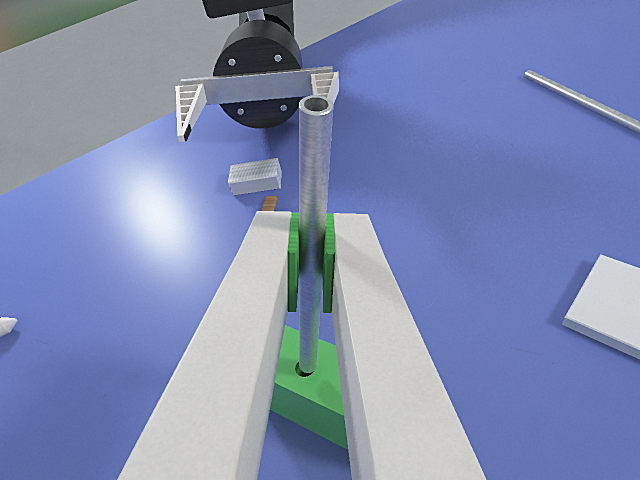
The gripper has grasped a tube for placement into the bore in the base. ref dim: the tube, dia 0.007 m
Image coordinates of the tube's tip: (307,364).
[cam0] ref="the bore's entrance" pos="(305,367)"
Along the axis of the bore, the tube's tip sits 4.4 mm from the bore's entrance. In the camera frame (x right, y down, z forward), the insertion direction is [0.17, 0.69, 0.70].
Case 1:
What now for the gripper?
Tilt the tube's back end 9° left and 8° away from the camera, pivoting on its leading end. Move the tube 0.001 m left and 0.002 m away from the camera. Then slide it straight in.
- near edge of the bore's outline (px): (308,376)
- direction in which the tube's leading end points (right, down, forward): [-0.03, 0.64, 0.77]
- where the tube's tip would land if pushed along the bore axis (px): (309,370)
